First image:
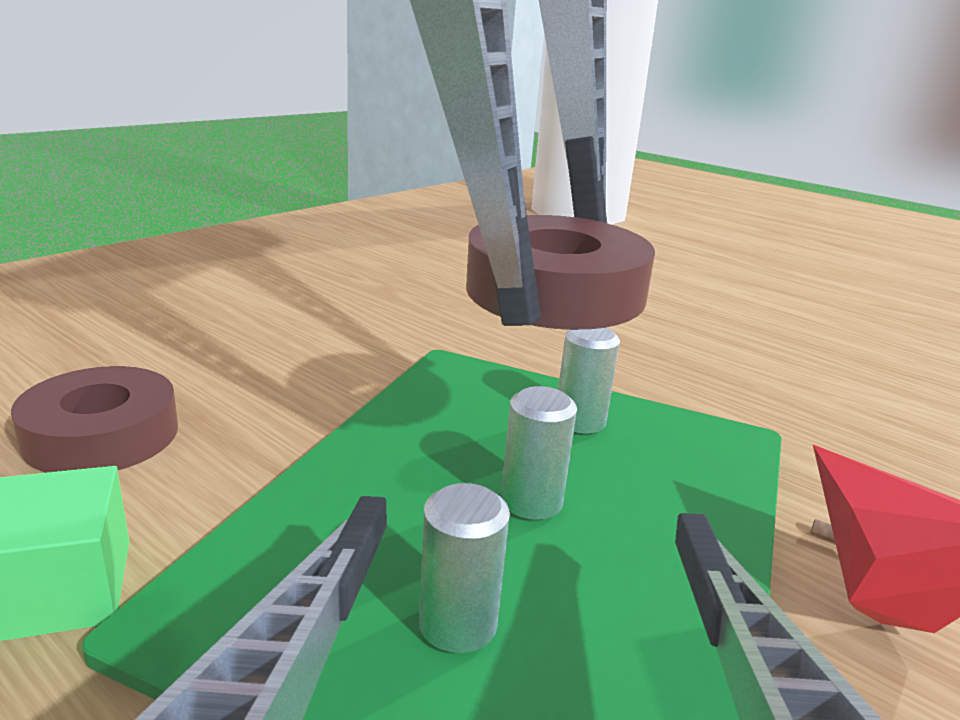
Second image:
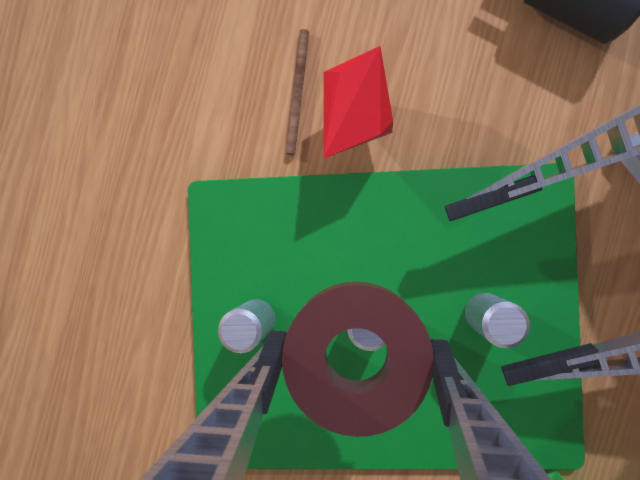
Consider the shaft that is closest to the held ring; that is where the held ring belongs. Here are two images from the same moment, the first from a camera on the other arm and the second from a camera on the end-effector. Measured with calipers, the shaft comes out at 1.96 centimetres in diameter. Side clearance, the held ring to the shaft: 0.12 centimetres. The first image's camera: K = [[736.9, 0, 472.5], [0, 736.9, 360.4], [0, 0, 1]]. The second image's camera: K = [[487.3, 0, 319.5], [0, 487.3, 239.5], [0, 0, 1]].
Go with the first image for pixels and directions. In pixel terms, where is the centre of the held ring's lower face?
(555, 292)
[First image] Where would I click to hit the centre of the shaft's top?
(544, 398)
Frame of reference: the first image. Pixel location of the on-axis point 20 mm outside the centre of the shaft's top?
(552, 336)
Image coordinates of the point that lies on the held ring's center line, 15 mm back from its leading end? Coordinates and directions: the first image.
(560, 241)
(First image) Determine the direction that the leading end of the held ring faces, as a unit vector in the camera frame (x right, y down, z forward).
[-0.05, 0.89, 0.45]
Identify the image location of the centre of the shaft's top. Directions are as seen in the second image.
(369, 329)
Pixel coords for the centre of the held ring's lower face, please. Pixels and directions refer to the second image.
(356, 350)
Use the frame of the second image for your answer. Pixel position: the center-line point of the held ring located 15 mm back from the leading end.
(357, 360)
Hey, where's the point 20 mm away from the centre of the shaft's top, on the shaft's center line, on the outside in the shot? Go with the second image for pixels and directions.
(370, 338)
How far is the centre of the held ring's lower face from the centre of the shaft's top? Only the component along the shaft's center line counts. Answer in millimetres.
31.0 mm
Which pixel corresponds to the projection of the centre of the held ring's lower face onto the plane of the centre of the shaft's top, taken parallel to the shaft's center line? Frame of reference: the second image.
(357, 334)
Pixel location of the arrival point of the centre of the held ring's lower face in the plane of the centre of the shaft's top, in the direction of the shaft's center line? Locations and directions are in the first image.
(543, 389)
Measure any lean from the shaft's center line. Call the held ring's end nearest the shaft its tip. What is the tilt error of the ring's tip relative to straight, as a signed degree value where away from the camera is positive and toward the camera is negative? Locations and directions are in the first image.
+2°
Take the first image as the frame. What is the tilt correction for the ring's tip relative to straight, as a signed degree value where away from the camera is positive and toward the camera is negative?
-2°
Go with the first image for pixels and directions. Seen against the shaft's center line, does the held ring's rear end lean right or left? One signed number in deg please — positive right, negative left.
-1
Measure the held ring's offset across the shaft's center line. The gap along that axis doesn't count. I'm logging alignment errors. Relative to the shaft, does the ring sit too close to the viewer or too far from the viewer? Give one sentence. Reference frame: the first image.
It sits too far from the viewer.
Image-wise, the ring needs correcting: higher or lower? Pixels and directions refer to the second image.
Higher
